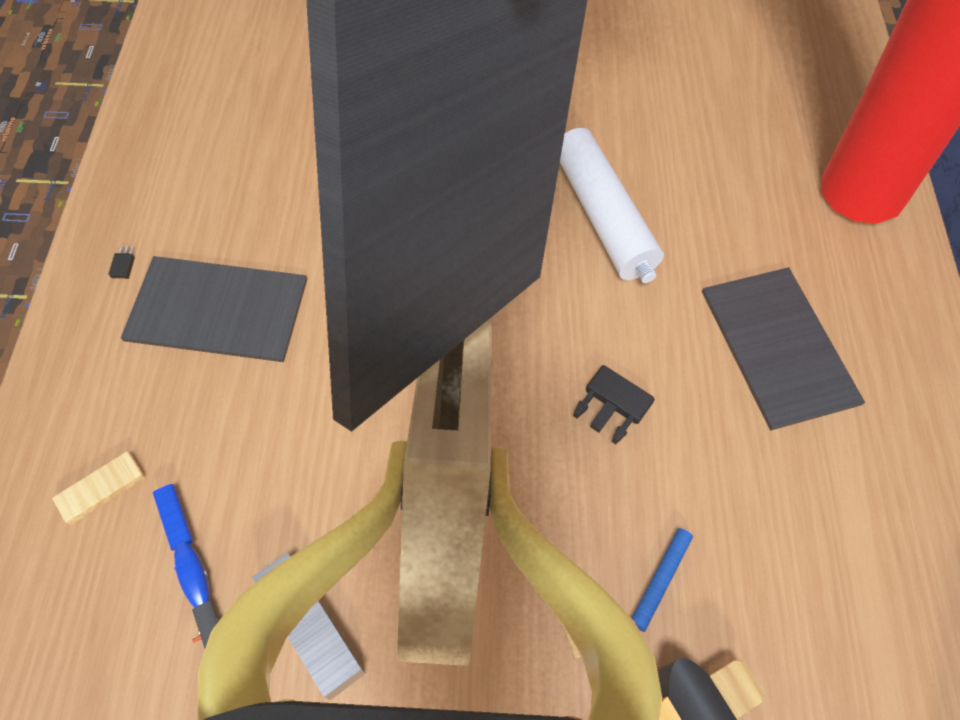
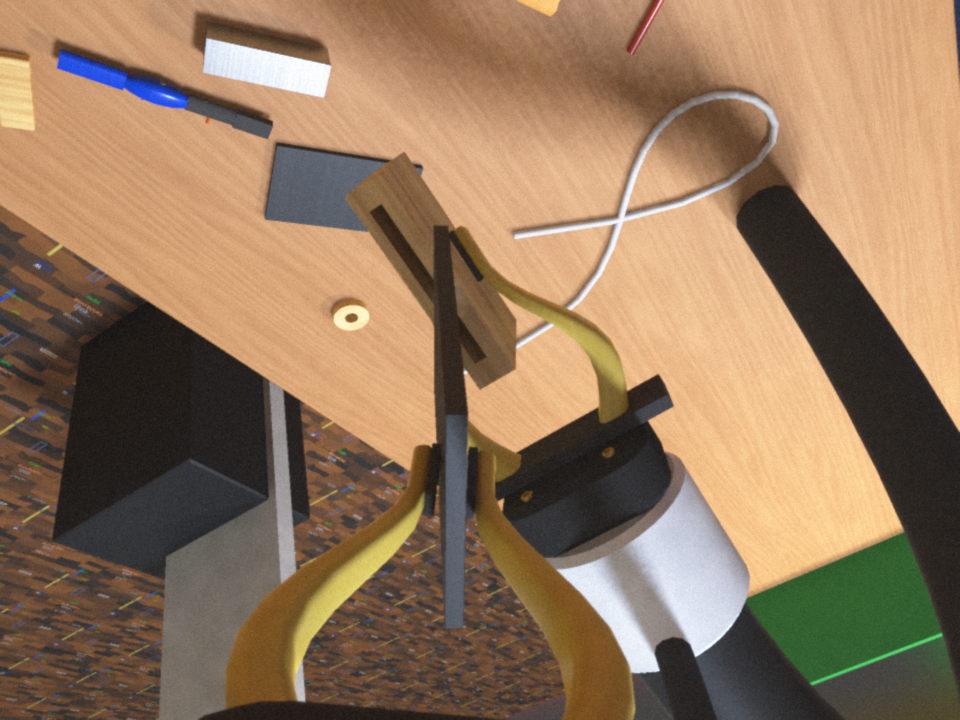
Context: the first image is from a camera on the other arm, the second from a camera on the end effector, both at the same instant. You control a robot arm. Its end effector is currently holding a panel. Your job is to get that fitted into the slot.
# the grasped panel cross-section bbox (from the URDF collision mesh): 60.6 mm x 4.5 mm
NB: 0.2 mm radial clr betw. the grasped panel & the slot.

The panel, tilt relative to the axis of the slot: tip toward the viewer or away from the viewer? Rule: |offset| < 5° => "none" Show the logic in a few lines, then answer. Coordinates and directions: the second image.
Tip at (440, 314)
50 mm back along its center line: (446, 400)
If it were straight, that would be at (423, 374)
The difference has a component of 19.6 px away from the viewer
At about 3.44 px/mm, that's 19.6 / 3.44 = 5.7 mm
Its rear end leans asin(5.7 / 50) = 7° that way, so its tip points toward the viewer
Final answer: Toward

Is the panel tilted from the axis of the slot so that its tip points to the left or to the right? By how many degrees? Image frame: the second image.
9° left

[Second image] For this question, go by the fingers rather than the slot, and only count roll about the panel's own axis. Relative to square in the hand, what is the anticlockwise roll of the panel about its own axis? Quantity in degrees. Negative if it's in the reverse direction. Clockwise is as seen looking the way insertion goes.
4

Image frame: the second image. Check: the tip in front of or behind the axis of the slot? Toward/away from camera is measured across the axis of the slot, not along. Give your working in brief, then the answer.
The second image: tip at (440, 314), slot at (429, 286)
The first image: tip at (448, 340), slot at (452, 344)
Let g be the gap along the axis, d the offset away from the second image's camera, and s the offset to the right in the second image
s ≈ 6.1 mm
In the second image it looks 7.0 mm out along the axis: 0.3 g + 0.95 d - 0.04 s = 7.0
In the first image it looks 0.7 mm out along the axis: 0.86 g - 0.31 d - 0.4 s = 0.7
Solving: g = 5.7 mm, d = 5.8 mm
Final answer: Behind

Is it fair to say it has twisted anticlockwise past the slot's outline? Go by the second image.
No

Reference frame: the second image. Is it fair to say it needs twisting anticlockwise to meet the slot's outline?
Yes

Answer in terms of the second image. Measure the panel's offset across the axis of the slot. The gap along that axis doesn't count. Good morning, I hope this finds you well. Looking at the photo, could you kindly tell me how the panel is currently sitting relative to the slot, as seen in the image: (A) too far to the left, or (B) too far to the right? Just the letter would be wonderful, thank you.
B

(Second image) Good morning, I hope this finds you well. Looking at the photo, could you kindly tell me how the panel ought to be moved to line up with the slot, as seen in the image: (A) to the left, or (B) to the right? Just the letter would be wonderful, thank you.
A
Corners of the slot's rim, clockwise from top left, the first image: (448, 281), (468, 283), (458, 430), (431, 428)
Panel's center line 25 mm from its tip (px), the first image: (456, 235)
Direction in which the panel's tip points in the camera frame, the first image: [-0.08, 0.73, 0.68]
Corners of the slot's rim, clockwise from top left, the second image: (369, 212), (381, 203), (486, 356), (475, 363)
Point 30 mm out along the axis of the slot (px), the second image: (419, 316)
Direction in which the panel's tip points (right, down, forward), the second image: [-0.07, -0.51, 0.86]
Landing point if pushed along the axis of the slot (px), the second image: (442, 308)
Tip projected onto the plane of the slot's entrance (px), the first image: (447, 364)
